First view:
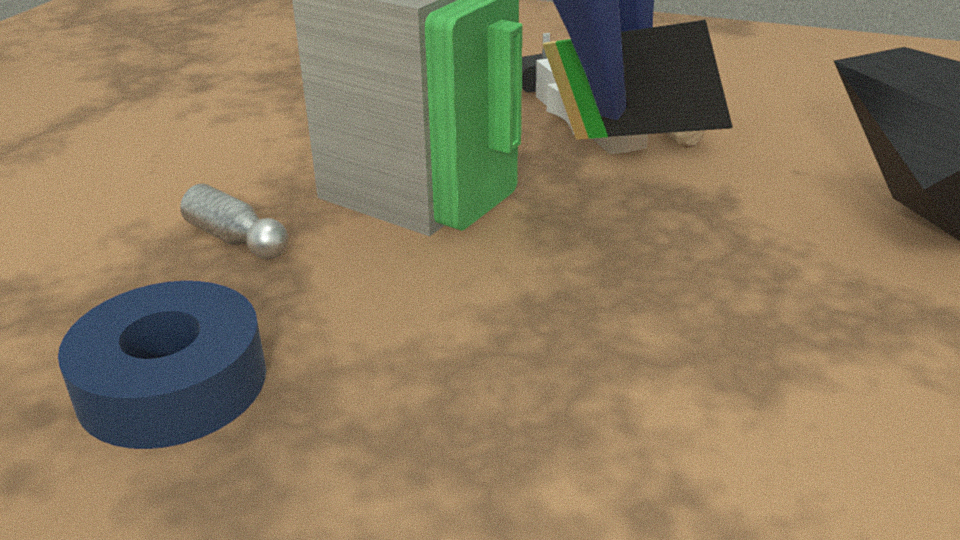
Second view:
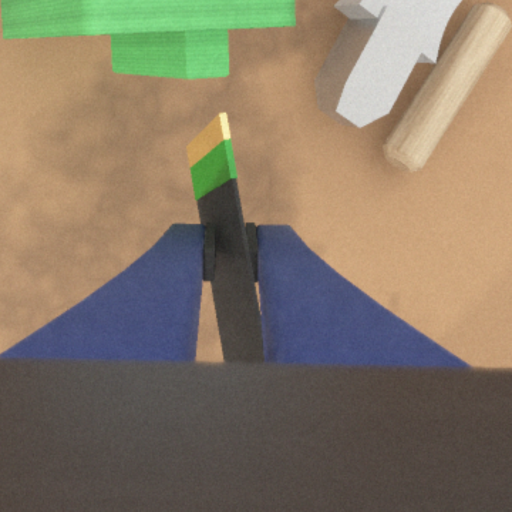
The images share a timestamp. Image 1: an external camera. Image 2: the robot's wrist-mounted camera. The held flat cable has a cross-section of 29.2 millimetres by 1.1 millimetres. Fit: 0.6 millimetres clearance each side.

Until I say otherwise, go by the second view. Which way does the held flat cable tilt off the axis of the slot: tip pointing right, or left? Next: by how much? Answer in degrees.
7 deg left
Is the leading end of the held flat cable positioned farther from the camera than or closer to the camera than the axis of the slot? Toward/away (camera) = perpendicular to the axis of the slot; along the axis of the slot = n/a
farther
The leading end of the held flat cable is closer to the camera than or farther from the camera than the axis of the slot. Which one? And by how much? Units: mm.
3.4 mm farther
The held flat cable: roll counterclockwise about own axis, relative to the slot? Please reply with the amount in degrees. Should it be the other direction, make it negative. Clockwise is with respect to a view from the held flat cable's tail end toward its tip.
11
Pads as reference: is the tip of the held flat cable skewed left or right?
left
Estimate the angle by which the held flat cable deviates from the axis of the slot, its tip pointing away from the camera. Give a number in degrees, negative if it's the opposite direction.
16
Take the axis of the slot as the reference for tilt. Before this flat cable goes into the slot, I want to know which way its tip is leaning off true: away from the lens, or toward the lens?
Away from the lens
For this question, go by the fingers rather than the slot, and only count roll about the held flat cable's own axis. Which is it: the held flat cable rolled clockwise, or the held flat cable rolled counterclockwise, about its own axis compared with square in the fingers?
clockwise
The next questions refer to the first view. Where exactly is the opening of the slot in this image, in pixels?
(516, 90)
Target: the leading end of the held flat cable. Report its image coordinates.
(560, 92)
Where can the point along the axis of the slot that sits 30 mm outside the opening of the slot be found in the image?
(616, 114)
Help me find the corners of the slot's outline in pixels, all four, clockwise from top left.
(514, 36), (518, 34), (517, 140), (513, 143)
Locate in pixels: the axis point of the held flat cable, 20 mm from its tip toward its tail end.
(626, 85)
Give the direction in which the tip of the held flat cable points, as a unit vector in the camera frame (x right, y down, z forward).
[-0.80, -0.03, 0.60]
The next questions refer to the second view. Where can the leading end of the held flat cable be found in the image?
(204, 131)
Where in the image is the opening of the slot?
(164, 74)
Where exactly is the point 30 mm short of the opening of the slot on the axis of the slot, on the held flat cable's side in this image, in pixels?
(172, 255)
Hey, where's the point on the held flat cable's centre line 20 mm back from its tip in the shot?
(224, 250)
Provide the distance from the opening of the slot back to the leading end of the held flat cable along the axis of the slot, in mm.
9.9
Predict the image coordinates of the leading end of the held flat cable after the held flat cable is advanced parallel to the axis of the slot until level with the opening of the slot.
(201, 72)
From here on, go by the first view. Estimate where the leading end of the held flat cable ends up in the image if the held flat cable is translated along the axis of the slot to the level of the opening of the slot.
(529, 85)
